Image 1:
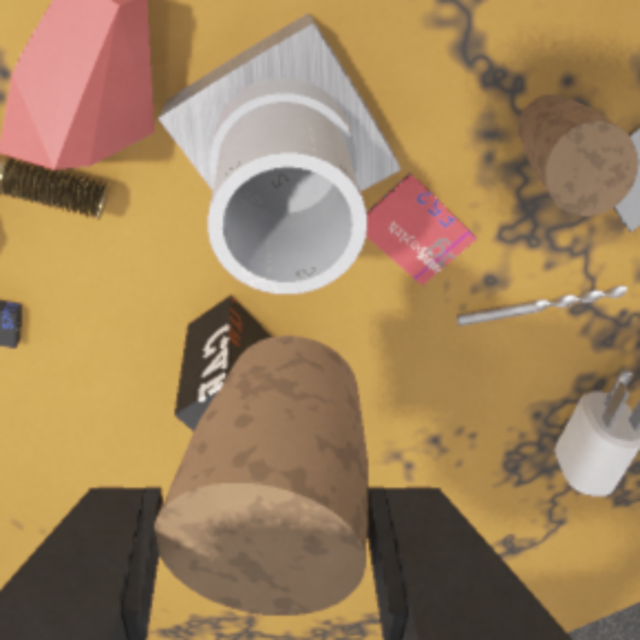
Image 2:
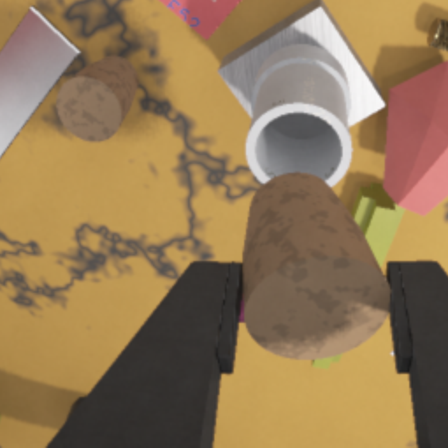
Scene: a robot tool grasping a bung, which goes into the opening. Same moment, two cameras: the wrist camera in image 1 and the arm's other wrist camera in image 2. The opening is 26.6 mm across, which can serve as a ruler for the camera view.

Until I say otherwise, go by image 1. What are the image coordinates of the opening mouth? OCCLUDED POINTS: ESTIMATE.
(287, 227)
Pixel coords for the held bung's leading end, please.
(294, 388)
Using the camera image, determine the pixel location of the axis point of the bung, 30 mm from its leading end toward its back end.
(263, 532)
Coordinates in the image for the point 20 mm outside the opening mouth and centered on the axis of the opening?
(290, 277)
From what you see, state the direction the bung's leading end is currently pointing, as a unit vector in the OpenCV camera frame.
[0.16, -0.61, 0.77]
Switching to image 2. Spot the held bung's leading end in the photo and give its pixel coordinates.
(293, 209)
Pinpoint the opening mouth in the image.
(298, 151)
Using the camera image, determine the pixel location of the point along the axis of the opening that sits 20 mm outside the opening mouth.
(297, 186)
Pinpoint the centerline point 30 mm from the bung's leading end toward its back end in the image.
(315, 297)
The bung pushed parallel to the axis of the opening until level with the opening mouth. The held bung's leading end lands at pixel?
(298, 129)
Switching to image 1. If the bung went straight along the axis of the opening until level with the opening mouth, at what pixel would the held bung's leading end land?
(287, 258)
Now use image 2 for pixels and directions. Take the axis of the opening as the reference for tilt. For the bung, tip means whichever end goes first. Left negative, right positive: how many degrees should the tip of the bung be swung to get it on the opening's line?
9°
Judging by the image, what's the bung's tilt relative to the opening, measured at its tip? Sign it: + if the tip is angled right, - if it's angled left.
-9°
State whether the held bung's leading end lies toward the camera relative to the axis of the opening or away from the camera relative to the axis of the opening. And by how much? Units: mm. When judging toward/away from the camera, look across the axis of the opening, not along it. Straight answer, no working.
toward, 7.4 mm
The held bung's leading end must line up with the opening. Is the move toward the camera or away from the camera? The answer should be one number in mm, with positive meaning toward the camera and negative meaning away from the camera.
-7.4
